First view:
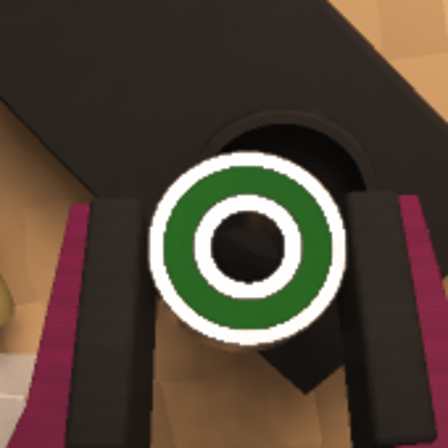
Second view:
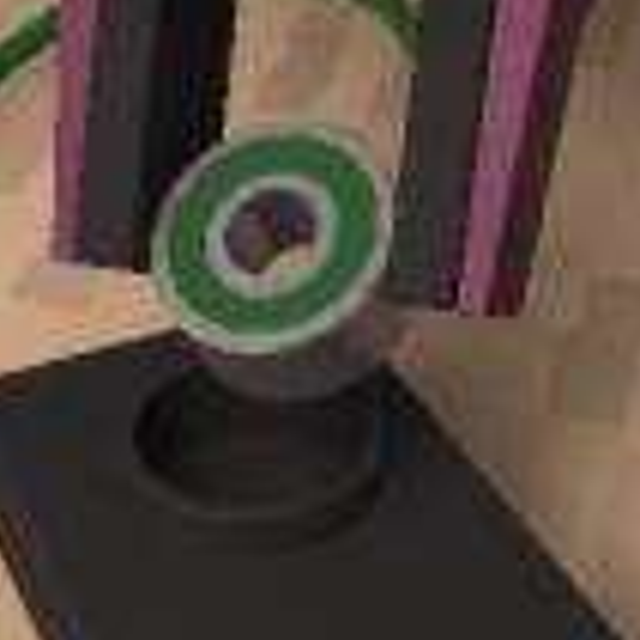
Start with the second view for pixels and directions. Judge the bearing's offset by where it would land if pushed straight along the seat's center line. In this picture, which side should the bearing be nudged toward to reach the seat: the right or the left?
It should be nudged toward the left.
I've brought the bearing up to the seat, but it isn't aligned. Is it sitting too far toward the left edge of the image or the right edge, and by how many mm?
The right edge, 5.0 mm
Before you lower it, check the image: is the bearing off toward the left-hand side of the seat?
No
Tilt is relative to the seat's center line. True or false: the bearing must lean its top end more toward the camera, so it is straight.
False
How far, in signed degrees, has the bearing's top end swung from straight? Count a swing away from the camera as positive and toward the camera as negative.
-27°
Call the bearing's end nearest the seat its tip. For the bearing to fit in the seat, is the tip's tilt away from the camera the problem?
Yes
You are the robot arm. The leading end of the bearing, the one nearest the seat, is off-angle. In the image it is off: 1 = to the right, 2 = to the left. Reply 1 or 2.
1
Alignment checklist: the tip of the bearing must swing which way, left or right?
left
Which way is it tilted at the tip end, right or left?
right
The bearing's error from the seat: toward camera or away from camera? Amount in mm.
Away from camera, 0.6 mm.
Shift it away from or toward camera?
Toward
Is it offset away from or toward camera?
Away
